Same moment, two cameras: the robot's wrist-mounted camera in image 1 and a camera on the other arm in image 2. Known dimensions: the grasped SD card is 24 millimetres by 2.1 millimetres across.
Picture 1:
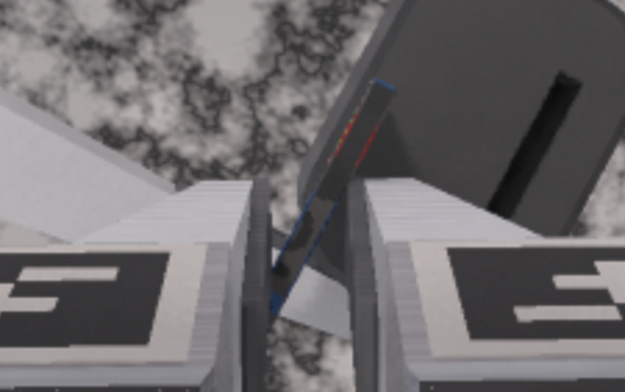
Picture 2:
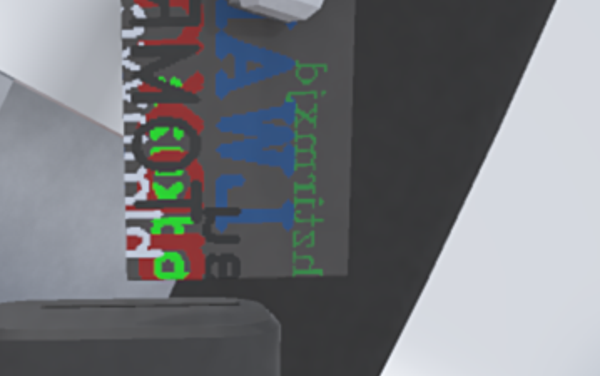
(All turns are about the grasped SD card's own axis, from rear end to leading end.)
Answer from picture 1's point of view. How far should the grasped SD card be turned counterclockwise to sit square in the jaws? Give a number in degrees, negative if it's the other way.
29

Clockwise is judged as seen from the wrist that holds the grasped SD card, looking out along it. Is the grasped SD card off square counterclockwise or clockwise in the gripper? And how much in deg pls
29° clockwise
